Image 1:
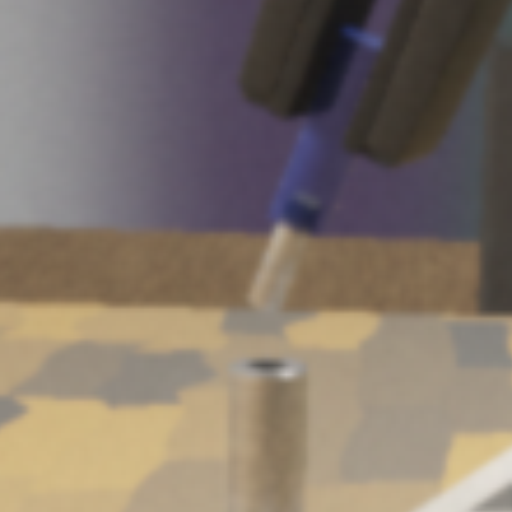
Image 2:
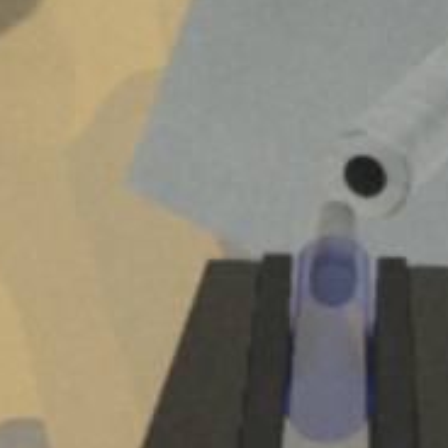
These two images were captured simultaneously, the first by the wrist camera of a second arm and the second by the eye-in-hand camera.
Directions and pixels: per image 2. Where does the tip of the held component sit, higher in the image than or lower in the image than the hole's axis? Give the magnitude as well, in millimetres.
1 mm lower
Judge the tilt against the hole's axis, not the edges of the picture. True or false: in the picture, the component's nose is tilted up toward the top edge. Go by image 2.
True
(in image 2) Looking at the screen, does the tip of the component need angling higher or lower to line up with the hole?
Lower
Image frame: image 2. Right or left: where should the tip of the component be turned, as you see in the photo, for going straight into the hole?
right
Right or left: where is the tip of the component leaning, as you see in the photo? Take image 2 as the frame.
left
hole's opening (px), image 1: [267, 365]
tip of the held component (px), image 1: [264, 304]
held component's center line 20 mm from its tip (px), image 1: [330, 139]
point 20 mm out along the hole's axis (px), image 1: [269, 186]
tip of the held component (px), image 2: [335, 219]
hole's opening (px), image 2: [365, 176]
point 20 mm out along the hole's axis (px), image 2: [274, 264]
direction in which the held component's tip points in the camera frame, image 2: [-0.10, -0.26, 0.96]
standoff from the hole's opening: 7 mm
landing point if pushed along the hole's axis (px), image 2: [365, 190]
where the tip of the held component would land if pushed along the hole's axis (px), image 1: [263, 367]
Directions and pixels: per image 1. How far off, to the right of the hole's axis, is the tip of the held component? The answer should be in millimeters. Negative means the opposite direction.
0
